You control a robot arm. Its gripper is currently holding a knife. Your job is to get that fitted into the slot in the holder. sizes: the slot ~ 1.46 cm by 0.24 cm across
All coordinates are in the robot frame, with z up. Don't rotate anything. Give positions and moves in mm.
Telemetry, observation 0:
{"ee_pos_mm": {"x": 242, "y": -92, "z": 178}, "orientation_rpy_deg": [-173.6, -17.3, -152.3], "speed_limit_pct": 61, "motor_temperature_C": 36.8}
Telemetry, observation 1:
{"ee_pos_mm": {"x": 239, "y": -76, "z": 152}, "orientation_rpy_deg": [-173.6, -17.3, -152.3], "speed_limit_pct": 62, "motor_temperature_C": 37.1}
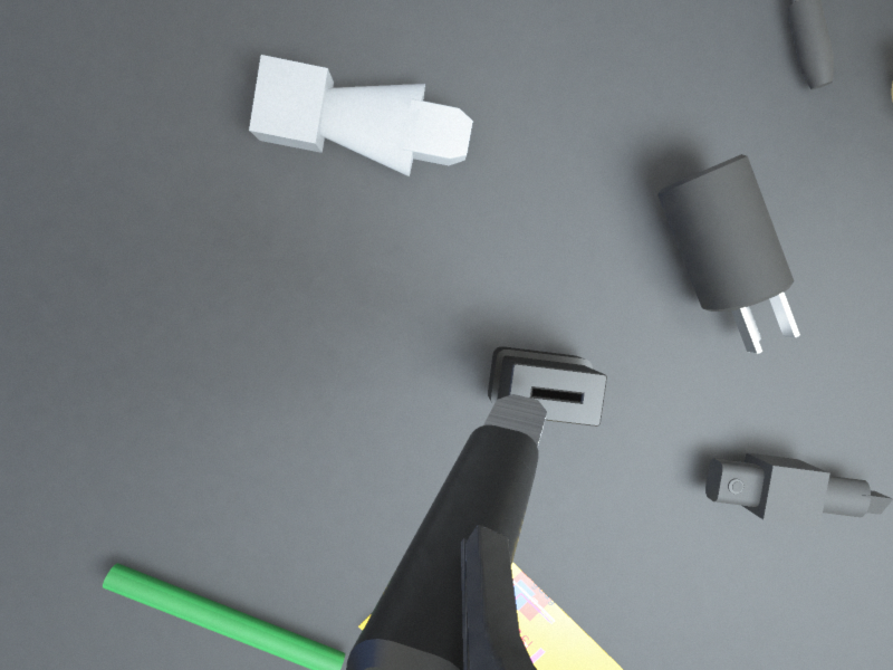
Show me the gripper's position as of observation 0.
{"x": 242, "y": -92, "z": 178}

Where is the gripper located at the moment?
{"x": 239, "y": -76, "z": 152}

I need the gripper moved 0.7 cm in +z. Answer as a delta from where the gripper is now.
{"x": 0, "y": 0, "z": 7}
